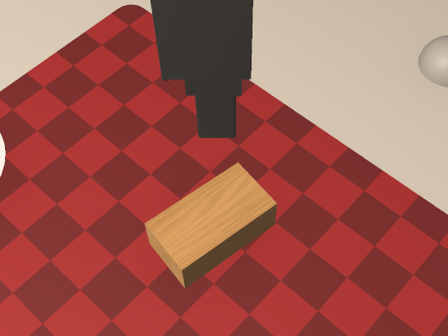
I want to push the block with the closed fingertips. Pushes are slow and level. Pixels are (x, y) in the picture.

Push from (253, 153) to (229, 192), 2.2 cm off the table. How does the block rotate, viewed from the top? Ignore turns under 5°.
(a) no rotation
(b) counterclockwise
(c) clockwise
a

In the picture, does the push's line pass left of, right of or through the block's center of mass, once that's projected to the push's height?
Through it

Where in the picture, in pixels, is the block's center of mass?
(212, 223)
